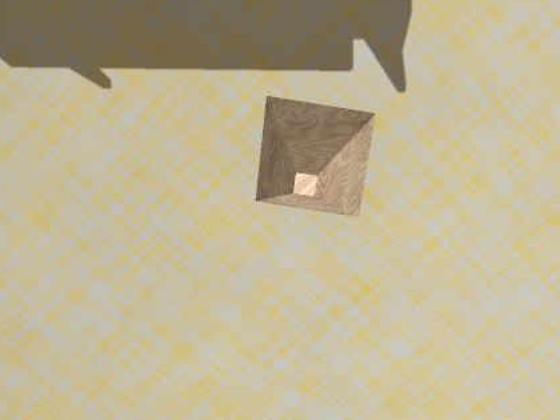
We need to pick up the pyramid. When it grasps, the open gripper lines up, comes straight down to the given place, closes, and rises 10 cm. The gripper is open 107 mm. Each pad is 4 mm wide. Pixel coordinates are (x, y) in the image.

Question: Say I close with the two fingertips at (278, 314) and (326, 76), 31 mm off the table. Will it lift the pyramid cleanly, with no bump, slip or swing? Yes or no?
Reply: Yes
